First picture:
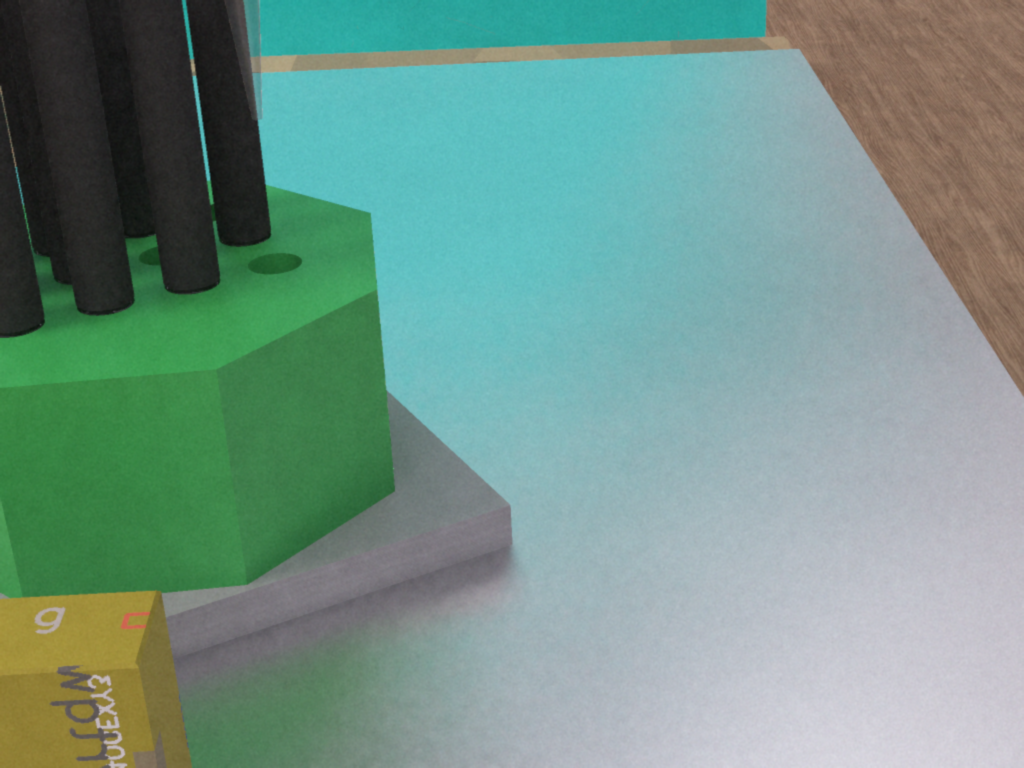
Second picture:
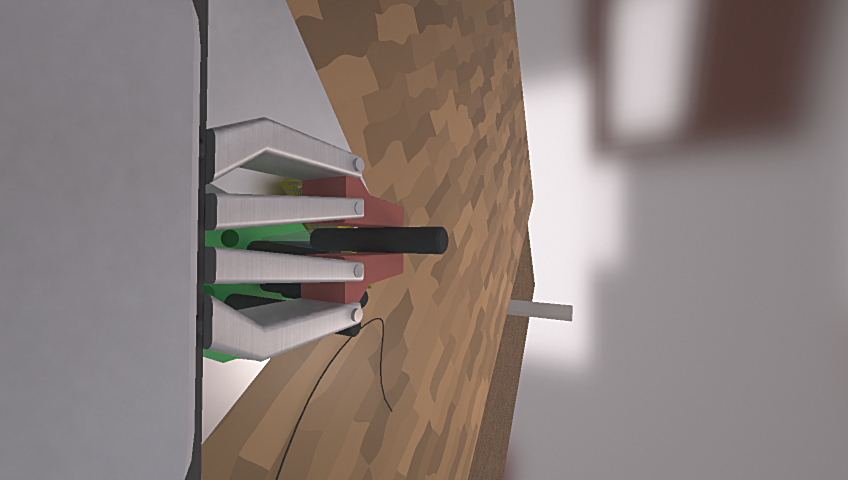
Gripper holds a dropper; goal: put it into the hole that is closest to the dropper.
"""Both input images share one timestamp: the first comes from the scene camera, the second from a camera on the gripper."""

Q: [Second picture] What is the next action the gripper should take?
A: It's lined up and straight, so slide it straight in.

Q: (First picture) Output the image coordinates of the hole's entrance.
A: [275, 263]

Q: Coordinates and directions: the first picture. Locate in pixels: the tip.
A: [257, 118]

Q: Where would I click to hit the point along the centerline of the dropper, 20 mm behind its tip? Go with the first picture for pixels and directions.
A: [244, 18]

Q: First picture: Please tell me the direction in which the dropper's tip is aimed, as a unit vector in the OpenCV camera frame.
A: [0.05, 0.88, 0.46]

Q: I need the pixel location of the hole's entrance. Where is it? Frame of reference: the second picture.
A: [230, 238]

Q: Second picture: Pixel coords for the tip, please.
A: [262, 238]

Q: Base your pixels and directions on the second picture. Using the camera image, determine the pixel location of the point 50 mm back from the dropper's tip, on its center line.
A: [329, 239]

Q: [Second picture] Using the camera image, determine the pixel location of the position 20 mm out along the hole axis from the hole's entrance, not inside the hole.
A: [250, 238]

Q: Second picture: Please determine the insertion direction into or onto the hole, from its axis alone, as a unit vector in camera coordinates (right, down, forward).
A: [-0.89, 0.00, 0.46]

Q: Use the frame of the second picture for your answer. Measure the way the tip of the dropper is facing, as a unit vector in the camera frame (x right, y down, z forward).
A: [-0.89, 0.00, 0.45]

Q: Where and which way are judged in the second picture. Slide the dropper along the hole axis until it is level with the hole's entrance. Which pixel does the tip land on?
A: [229, 238]

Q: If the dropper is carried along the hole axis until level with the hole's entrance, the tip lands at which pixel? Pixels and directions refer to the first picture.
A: [274, 263]

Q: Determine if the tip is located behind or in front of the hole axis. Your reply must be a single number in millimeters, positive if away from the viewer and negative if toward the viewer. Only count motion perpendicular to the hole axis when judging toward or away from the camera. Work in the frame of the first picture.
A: 0

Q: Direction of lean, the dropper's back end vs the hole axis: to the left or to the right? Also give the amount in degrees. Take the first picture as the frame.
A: 0 deg

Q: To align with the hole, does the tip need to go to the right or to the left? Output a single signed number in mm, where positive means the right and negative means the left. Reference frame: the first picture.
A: 0

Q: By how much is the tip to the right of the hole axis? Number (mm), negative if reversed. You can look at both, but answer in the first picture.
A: 0
